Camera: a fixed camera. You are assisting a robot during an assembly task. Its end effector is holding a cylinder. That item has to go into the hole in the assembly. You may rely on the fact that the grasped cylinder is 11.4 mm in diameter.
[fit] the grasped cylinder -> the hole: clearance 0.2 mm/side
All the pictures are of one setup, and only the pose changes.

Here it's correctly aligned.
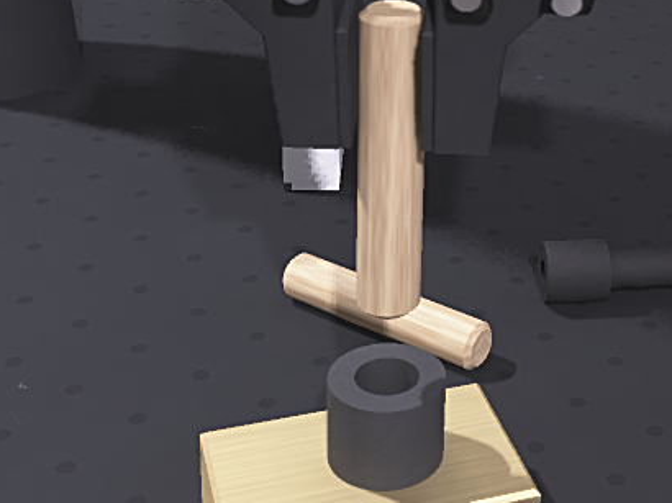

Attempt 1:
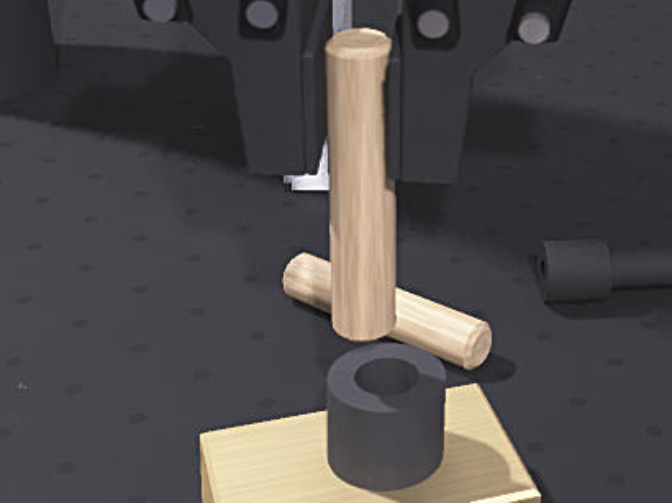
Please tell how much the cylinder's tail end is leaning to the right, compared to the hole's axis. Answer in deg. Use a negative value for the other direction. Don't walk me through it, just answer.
-1

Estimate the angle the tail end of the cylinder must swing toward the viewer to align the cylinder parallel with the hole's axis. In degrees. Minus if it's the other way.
-3

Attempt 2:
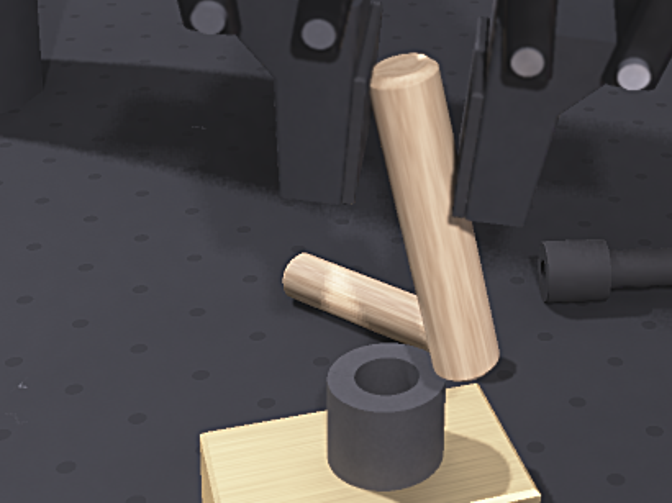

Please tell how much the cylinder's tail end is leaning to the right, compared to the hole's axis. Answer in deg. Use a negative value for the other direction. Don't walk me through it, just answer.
-13

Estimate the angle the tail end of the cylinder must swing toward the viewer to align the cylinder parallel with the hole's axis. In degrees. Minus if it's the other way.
-2

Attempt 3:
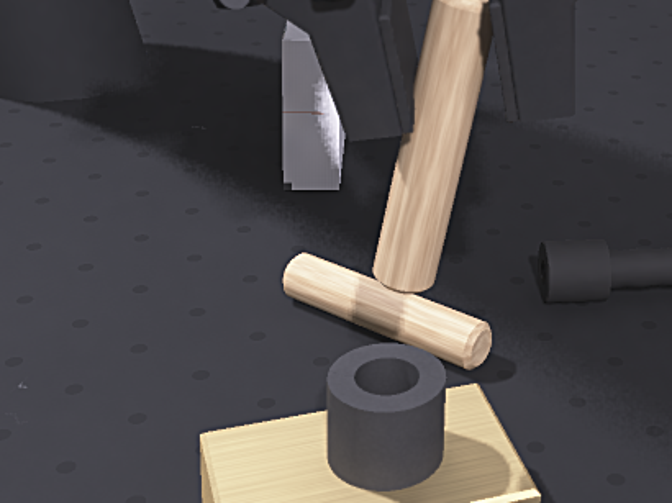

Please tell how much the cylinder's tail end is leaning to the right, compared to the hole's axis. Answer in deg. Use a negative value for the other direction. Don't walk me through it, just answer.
+10

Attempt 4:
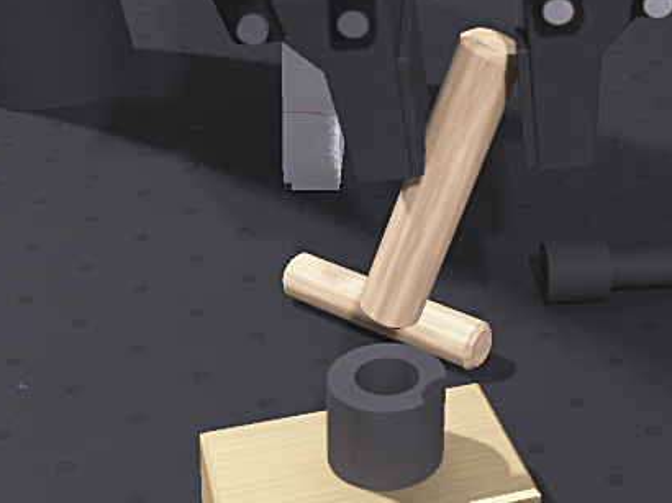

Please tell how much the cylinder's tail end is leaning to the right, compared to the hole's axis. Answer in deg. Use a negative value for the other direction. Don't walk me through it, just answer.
+17

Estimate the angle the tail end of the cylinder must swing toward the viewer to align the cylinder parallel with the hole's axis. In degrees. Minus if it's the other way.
-4
